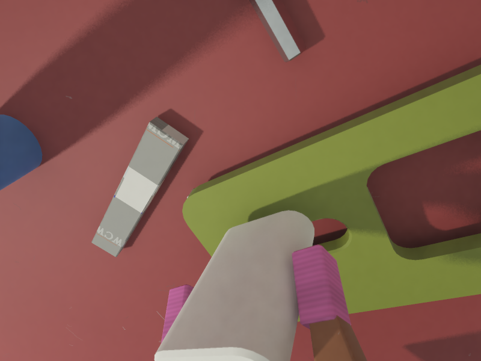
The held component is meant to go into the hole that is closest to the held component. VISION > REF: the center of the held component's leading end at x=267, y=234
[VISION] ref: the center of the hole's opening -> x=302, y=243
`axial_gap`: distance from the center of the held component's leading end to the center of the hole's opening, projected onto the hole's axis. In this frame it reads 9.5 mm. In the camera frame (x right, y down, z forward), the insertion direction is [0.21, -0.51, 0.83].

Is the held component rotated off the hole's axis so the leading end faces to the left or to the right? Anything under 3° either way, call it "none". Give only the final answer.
right

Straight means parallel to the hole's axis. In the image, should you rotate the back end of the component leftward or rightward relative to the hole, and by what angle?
Rightward, 7°

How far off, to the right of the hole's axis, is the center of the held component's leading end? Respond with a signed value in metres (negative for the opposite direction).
-0.0153

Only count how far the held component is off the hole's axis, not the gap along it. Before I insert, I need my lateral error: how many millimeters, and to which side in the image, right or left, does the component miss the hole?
15.3 mm, left

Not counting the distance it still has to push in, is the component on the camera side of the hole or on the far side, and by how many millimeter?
On the camera side, 10.7 mm.

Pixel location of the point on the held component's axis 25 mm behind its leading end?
x=249, y=278

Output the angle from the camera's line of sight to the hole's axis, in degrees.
42

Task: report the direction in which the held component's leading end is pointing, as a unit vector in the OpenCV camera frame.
[0.33, -0.48, 0.81]

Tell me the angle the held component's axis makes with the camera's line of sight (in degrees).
42

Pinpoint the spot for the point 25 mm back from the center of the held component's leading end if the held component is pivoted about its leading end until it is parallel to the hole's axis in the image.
x=257, y=280

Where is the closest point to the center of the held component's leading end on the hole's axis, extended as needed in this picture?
x=301, y=258
